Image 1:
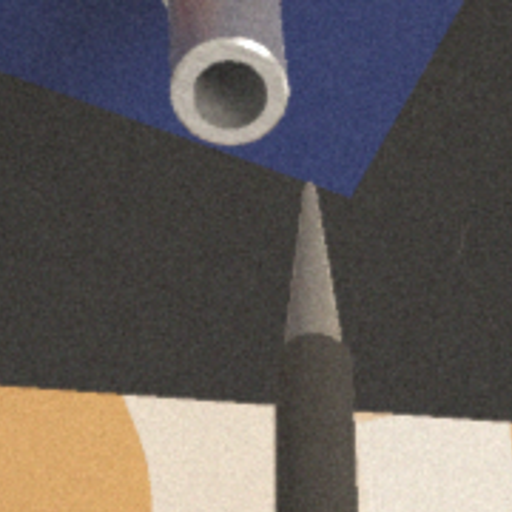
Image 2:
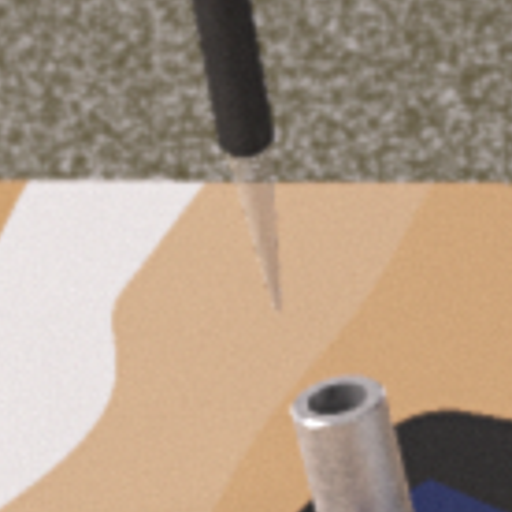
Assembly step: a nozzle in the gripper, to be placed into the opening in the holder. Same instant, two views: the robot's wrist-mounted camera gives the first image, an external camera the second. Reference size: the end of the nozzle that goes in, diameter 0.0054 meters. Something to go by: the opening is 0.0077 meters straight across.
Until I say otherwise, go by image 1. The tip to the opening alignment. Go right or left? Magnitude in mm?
7 mm left
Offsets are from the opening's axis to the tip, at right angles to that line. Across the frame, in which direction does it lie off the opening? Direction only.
right
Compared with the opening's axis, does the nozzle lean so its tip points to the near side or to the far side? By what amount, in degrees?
0.2 degrees to the near side
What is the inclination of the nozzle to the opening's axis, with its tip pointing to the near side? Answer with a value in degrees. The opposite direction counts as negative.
0.2
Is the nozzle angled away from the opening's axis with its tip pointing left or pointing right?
Right
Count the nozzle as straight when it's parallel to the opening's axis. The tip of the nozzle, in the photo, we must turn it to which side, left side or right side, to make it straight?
left
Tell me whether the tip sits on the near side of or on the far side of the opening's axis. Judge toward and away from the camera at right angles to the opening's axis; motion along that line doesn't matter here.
Far side
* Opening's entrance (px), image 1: (229, 95)
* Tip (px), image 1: (309, 187)
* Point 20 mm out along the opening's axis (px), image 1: (238, 227)
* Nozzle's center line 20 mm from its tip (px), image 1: (312, 331)
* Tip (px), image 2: (278, 310)
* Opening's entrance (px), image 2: (337, 398)
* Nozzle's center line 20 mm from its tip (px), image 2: (252, 169)
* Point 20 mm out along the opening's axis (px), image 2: (304, 260)
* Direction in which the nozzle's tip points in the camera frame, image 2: [0.04, 0.85, 0.53]
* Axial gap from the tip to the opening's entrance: 11 mm
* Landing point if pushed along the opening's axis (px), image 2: (296, 382)
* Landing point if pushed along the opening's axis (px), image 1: (302, 120)
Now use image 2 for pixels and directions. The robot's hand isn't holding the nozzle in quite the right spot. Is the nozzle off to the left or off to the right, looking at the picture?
It's off to the left.
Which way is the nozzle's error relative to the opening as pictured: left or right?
Left
